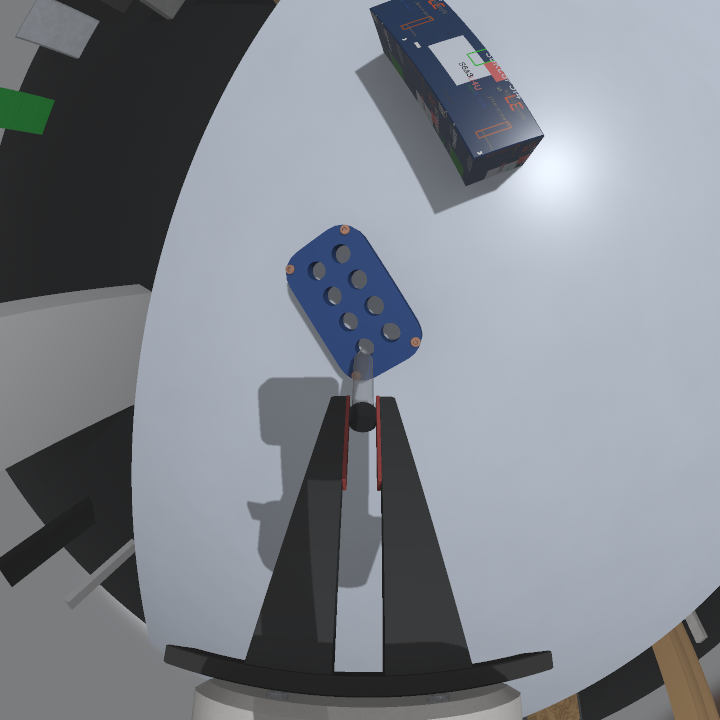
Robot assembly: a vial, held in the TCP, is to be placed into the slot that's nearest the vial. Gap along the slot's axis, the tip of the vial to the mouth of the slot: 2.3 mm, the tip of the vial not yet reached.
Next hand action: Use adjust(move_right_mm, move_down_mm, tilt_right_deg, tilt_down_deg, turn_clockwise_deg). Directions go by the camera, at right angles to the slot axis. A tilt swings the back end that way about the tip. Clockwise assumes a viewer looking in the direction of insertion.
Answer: adjust(0.0, -0.1, -11, -27, 0)
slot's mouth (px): (364,348)
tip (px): (363,349)
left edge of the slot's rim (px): (355,347)
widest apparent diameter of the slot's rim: 20 px
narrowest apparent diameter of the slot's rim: 19 px
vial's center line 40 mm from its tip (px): (362,411)
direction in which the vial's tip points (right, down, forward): [0.02, -0.64, 0.76]
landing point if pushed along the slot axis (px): (364,348)
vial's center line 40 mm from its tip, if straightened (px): (340,371)
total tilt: 29°
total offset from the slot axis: 0.1 mm
